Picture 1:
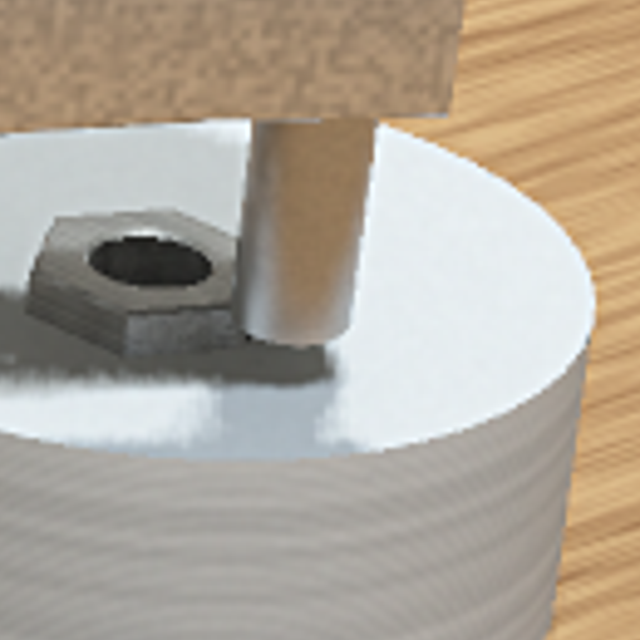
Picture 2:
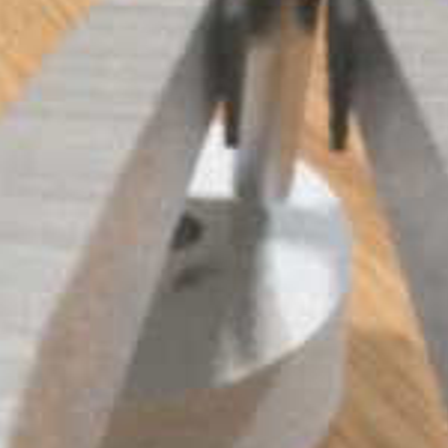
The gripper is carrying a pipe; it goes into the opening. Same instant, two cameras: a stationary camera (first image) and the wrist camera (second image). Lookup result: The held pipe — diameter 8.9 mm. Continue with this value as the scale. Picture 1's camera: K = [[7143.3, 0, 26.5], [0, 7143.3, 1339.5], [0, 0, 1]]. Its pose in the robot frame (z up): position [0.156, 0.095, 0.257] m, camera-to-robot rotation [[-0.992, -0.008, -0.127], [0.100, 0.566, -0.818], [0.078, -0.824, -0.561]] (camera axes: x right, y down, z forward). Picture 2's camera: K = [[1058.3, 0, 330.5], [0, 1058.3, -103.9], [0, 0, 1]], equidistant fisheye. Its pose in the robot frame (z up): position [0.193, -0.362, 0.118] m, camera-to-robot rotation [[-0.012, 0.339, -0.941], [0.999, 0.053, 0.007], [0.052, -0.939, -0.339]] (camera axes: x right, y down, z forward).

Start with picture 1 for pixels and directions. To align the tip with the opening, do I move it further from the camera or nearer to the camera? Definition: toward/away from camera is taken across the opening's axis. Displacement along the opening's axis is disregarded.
further
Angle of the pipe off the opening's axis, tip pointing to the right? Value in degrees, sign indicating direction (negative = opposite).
-1
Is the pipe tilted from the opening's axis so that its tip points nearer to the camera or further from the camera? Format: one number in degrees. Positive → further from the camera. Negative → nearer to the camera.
5
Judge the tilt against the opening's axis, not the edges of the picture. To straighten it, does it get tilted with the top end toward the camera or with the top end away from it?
Top away
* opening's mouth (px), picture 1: (151, 258)
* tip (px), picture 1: (290, 313)
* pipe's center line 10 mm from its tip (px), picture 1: (306, 192)
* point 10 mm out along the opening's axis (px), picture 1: (163, 134)
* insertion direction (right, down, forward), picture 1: [-0.08, 0.82, 0.56]
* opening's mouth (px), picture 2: (168, 227)
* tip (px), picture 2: (261, 186)
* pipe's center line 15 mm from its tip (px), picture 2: (273, 96)
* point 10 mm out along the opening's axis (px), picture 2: (166, 167)
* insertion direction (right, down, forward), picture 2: [-0.05, 0.94, 0.34]
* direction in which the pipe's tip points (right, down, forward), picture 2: [-0.14, 0.93, 0.33]
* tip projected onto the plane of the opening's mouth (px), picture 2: (260, 196)
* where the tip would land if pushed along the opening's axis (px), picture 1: (288, 334)
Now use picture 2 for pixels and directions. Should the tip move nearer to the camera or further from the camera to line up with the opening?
nearer
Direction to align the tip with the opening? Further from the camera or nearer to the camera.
nearer
